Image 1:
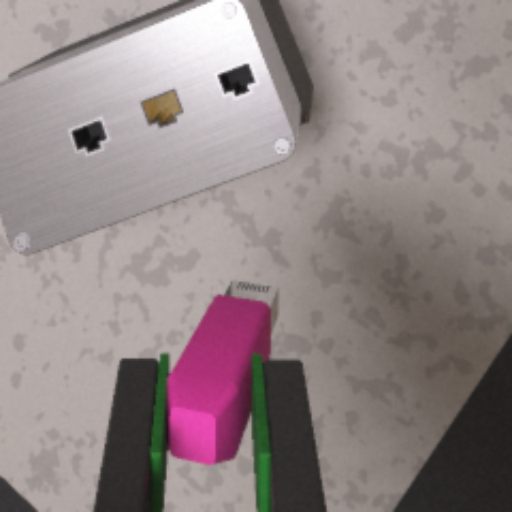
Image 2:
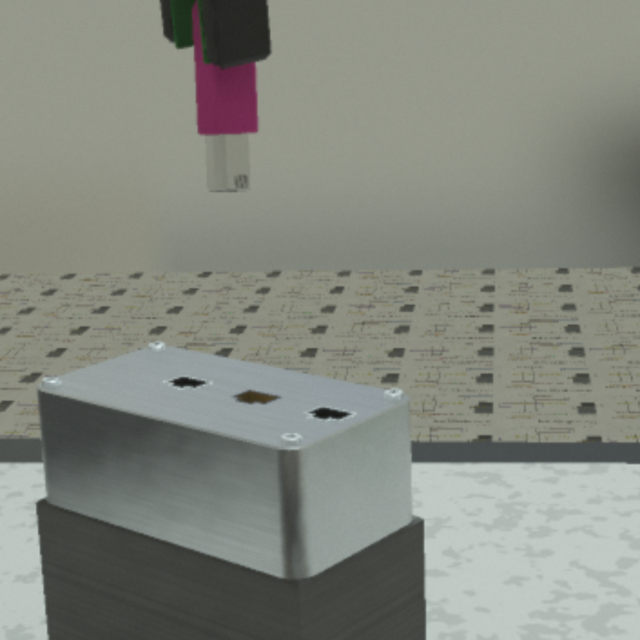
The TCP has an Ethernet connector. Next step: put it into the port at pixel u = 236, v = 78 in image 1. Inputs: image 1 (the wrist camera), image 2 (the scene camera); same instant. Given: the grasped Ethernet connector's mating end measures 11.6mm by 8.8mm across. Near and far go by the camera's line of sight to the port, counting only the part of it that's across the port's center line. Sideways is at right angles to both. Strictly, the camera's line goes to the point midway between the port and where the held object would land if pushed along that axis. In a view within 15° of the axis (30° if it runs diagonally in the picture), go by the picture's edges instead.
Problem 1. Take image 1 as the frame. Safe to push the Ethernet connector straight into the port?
No. Tilt the Ethernet connector's rear end 6 degrees right, pivoting on its tip. Twist it 23 degrees counterclockwise, as seen from its rear end. Shift the Ethernet connector 26 mm left and 29 mm closer to the camera. Then push it straight in.
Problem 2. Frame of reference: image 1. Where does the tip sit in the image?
(254, 298)
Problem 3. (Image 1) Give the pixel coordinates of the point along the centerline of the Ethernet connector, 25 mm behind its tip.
(230, 351)
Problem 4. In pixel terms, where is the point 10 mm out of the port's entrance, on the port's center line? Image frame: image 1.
(232, 85)
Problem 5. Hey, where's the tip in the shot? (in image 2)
(230, 190)
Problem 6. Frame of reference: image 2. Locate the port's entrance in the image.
(330, 413)
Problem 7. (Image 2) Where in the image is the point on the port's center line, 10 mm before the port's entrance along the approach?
(329, 381)
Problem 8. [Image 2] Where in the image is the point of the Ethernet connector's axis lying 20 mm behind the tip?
(227, 114)
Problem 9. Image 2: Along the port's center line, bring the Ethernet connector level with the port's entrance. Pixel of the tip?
(243, 450)
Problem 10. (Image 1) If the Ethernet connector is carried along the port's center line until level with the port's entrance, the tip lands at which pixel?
(277, 186)
